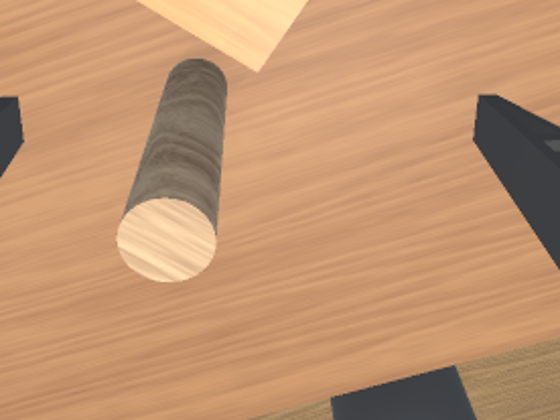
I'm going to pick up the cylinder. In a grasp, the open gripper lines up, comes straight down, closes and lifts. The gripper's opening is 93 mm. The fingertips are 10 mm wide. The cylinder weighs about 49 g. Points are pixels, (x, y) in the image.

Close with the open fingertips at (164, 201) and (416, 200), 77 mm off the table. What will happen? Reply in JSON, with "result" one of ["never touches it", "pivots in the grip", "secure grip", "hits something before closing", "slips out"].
{"result": "hits something before closing"}
